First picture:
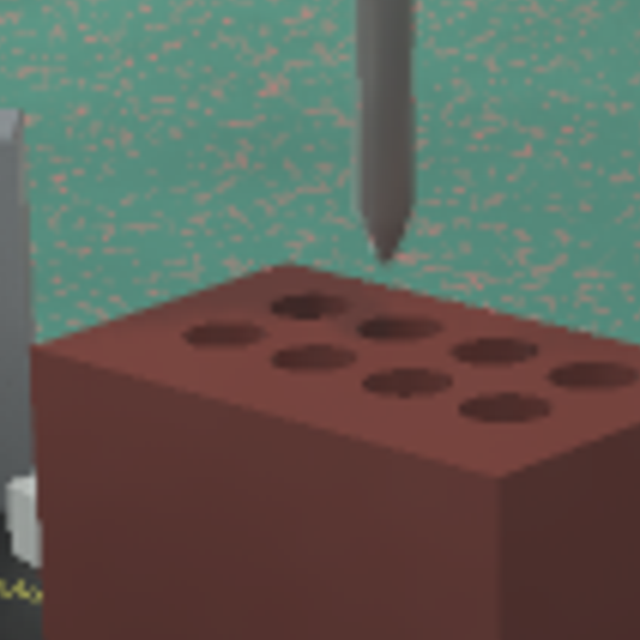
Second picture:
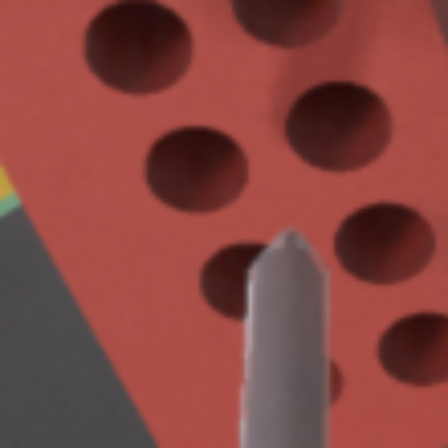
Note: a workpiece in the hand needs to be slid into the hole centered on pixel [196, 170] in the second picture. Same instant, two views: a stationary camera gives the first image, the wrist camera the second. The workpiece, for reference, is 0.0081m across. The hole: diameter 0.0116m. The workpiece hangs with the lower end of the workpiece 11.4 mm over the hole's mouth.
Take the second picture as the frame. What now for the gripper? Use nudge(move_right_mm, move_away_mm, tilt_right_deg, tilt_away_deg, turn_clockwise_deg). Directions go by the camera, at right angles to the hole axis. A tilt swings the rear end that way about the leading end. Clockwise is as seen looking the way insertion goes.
nudge(-10.4, -0.2, 1, -3, 0)
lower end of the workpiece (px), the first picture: (386, 265)
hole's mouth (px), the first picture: (314, 358)
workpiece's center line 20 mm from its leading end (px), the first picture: (385, 120)
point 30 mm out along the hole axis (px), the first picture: (308, 139)
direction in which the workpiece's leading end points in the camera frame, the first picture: [0.09, 0.92, 0.38]
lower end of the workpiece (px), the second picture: (291, 234)
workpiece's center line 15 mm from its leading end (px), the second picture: (288, 329)
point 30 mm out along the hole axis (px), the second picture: (179, 339)
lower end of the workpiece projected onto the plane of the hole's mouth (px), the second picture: (291, 176)
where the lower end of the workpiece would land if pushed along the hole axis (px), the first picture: (388, 346)
